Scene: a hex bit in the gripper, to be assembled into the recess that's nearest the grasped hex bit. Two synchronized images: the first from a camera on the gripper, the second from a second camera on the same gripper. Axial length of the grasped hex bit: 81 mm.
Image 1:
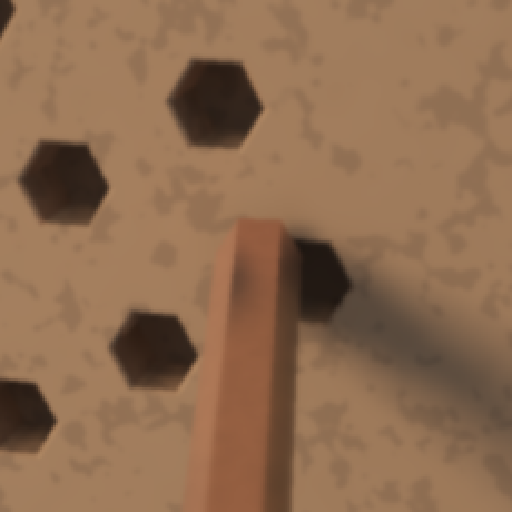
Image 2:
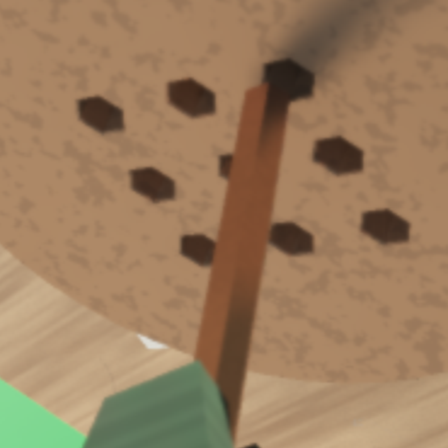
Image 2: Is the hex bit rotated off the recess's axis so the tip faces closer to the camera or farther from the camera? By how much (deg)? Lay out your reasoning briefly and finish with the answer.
Tip at x=267, y=100
30 mm back along its center line: x=225, y=340
If it were straight, that would be at x=155, y=372
The difference has a component of 45.2 px closer to the camera
At about 7.01 px/mm, that's 45.2 / 7.01 = 6.4 mm
Its back end leans asin(6.4 / 30) = 12° that way, so its tip points farther from the camera
=> 12° farther
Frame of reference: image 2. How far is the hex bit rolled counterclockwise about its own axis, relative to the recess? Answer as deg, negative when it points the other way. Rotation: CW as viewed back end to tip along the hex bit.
0
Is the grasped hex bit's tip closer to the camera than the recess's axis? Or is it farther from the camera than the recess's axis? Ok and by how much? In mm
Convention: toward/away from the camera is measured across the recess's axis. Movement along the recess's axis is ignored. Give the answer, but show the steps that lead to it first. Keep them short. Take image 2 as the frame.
Image 2: tip at x=267, y=100, recess at x=288, y=80
Image 1: tip at x=259, y=251, recess at x=304, y=282
Let g be the gap along the axis, d the offset away from image 2's camera, and s the offset to the right in image 2
s ≈ -1.0 mm
In image 2 it looks 2.3 mm out along the axis: 0.75 g + 0.66 d = 2.3
In image 1 it looks -3.0 mm across the axis (right is positive): -0.95 d + 0.3 s = -3.0
Solving: g = 0.6 mm, d = 2.8 mm
=> 2.8 mm farther
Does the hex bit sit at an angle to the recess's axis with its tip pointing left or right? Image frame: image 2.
Left
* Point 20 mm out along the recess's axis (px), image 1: x=220, y=402
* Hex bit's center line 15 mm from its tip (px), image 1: x=247, y=390
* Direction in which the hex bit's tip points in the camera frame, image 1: [0.05, -0.59, 0.81]
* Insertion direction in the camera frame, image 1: [0.23, -0.41, 0.88]
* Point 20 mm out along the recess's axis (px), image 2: x=217, y=255
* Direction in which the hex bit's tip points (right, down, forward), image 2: [0.15, -0.66, 0.74]
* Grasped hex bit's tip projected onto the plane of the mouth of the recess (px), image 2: x=269, y=95
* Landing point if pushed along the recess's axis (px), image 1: x=261, y=248
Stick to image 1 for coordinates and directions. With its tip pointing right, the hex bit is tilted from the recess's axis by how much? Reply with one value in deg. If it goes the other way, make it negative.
-10
